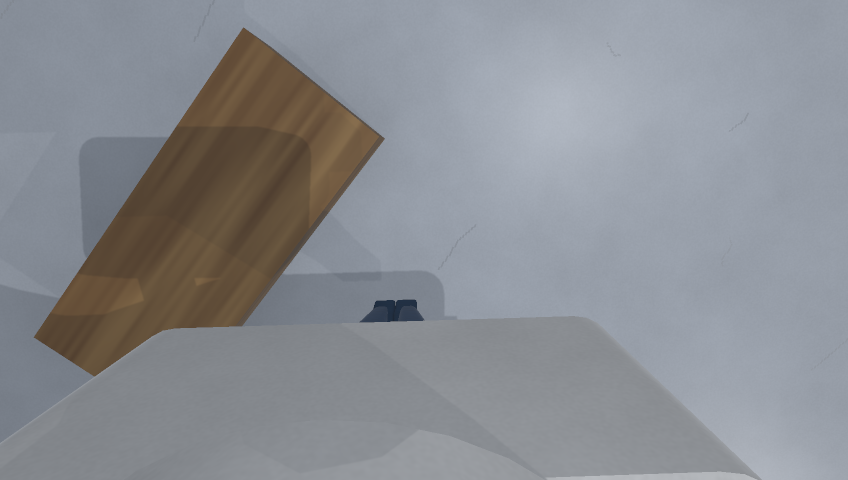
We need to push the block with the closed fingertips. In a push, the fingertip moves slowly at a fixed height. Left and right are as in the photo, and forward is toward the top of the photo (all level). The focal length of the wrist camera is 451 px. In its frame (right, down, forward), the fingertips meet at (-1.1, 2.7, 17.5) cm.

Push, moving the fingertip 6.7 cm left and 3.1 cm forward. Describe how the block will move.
It slides along with almost no turn.
